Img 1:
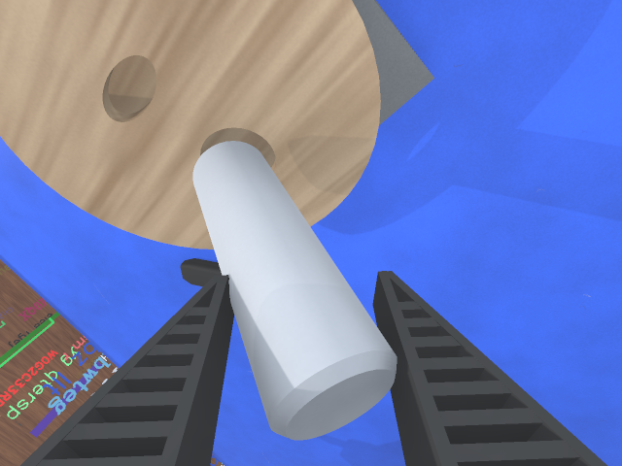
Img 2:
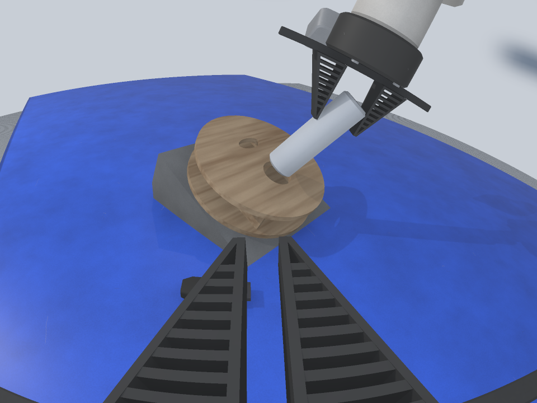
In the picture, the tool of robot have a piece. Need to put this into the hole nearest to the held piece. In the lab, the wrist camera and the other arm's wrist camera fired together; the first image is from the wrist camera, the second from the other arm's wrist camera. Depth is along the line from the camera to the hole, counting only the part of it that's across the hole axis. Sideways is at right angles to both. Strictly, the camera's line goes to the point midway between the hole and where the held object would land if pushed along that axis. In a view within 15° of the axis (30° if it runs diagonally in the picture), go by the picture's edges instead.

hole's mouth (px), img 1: (238, 160)
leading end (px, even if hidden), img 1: (230, 173)
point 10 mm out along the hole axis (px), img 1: (236, 179)
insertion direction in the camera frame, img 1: [-0.06, -0.75, 0.66]
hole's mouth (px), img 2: (277, 172)
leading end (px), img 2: (278, 166)
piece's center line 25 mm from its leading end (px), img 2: (301, 146)
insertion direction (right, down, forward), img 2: [-0.42, 0.61, 0.67]
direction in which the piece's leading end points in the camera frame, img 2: [-0.70, 0.55, 0.45]
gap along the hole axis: 6.6 mm
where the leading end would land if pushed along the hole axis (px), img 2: (275, 171)
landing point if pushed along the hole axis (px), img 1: (232, 160)
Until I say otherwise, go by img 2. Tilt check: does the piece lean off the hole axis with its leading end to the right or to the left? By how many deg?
16° left
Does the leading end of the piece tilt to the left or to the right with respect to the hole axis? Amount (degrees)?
16° left
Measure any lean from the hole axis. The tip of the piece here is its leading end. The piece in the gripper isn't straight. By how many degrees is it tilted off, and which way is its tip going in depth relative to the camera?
14°, tip toward the camera
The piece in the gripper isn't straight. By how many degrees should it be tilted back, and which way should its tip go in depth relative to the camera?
14°, tip away from the camera
